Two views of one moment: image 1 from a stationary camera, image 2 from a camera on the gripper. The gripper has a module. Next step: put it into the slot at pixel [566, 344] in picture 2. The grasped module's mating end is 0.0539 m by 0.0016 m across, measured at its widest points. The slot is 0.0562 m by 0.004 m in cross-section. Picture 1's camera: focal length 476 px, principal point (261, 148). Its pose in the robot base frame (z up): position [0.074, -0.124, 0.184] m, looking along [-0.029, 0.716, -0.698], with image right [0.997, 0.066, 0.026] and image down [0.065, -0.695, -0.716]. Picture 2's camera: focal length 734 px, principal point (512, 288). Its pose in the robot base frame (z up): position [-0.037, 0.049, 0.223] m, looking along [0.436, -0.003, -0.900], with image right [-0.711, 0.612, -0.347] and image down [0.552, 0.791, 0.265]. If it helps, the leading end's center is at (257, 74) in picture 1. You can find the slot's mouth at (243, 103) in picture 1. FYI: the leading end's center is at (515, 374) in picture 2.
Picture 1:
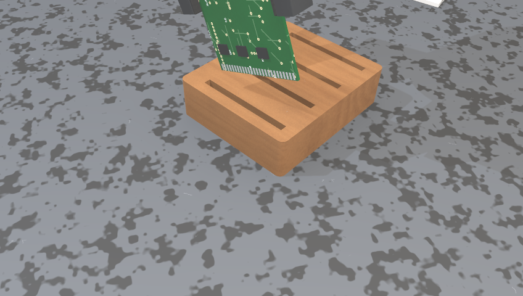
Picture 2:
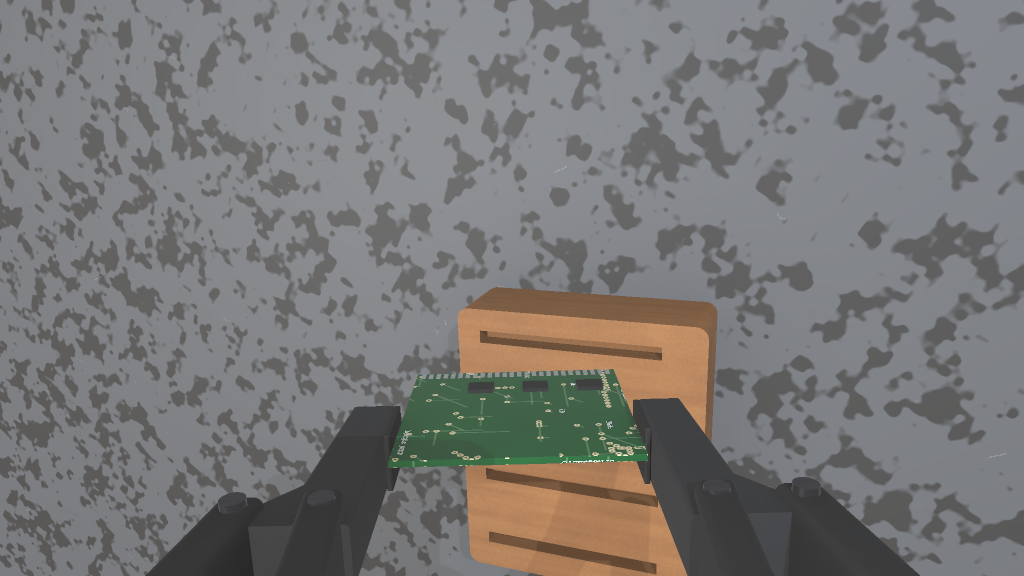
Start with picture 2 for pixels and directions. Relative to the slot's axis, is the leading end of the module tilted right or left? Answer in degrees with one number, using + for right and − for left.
-20.5
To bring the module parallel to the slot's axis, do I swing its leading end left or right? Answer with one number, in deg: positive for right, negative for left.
20.5
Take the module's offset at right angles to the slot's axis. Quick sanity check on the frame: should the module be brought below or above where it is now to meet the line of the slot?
Above
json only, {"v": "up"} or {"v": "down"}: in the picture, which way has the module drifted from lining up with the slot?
{"v": "down"}
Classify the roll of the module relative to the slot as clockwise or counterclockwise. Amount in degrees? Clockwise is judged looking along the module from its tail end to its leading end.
Counterclockwise, 0.2°
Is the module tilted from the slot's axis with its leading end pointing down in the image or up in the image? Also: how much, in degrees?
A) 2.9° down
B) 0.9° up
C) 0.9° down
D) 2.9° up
A
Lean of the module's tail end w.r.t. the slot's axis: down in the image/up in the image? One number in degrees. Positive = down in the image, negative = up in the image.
-2.9
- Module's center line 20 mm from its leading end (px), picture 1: (246, 36)
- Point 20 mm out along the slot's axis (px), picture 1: (243, 72)
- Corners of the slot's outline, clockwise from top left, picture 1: (204, 82), (209, 79), (286, 126), (281, 130)
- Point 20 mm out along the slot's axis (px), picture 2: (546, 369)
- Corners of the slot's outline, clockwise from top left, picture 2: (479, 330), (662, 347), (661, 360), (480, 342)
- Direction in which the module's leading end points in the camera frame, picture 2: [0.00, -0.23, 0.97]
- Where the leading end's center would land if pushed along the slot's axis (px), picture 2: (540, 347)
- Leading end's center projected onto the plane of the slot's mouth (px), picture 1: (257, 109)
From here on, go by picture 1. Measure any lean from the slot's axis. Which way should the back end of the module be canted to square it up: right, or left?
It should be canted right.
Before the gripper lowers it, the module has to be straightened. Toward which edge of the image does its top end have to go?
Right
